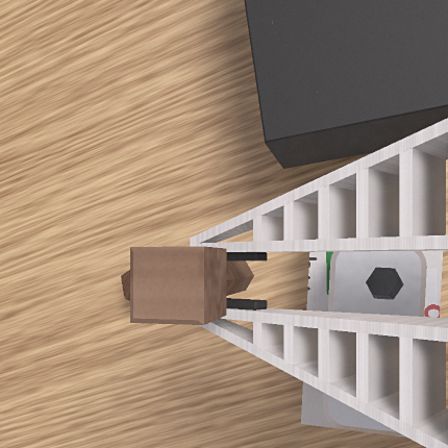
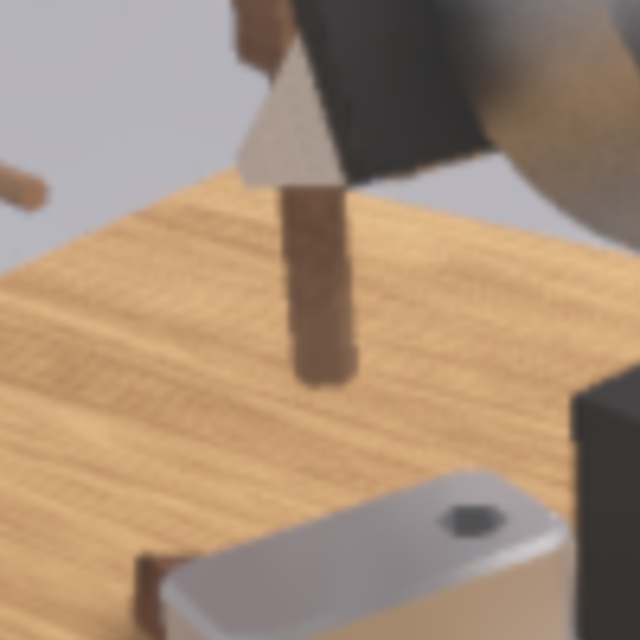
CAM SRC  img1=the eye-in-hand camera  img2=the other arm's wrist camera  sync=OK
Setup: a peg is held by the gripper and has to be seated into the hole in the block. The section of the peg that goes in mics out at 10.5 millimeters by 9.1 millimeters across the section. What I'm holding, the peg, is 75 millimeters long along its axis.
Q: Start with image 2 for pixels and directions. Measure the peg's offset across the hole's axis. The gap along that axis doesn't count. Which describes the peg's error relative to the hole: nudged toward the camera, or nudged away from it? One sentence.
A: It's nudged away from the camera.
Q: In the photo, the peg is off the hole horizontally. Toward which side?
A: The left side
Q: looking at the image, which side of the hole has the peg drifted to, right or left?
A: left
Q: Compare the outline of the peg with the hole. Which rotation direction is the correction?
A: Clockwise
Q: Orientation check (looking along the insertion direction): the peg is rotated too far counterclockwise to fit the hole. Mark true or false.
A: True
